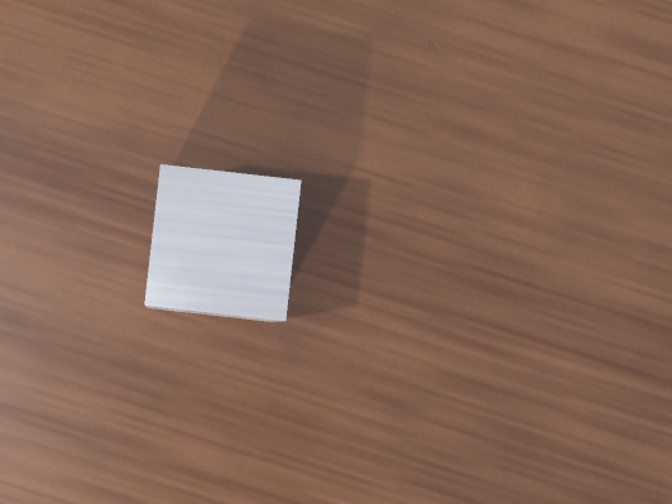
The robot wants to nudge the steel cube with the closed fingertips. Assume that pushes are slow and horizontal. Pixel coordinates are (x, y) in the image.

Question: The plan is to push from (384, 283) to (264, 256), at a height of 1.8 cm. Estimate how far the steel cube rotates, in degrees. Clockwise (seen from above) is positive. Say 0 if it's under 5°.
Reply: 0

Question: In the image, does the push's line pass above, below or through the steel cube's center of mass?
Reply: Through it

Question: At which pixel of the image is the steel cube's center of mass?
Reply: (219, 248)

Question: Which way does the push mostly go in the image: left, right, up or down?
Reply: left
